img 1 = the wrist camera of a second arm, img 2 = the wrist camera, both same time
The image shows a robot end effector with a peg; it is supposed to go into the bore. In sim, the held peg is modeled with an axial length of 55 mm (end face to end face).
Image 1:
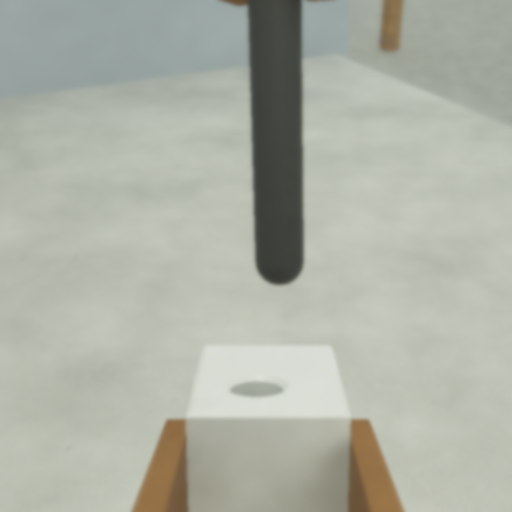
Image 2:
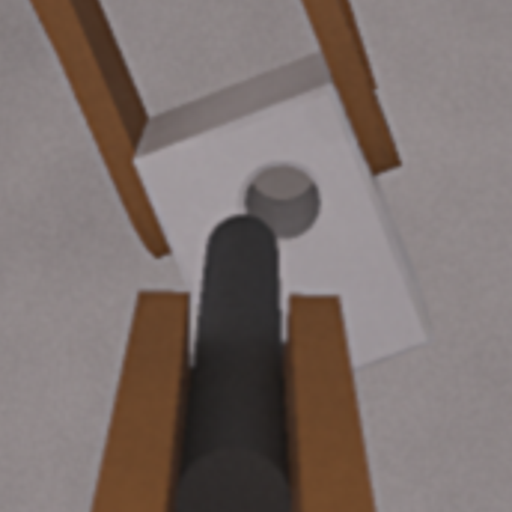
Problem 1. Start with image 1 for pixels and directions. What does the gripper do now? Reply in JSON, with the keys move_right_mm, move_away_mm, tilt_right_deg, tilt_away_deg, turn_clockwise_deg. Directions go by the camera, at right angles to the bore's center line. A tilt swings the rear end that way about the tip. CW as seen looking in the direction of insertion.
{"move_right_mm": -3.0, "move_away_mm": 1.8, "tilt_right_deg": 1, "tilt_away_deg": 1, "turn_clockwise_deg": 0}
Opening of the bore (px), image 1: (256,385)
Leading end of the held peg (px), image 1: (280,284)
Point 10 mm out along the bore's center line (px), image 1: (256,312)
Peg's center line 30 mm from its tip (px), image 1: (275,30)
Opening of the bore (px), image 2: (282,204)
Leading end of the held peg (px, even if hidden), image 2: (242,241)
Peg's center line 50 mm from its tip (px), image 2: (234,470)
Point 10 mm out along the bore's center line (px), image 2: (283,234)
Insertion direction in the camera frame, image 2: [0.02, -0.16, 0.99]
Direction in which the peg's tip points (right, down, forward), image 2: [0.00, -0.12, 0.99]
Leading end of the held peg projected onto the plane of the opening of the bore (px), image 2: (245,198)
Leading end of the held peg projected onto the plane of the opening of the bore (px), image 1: (279,390)
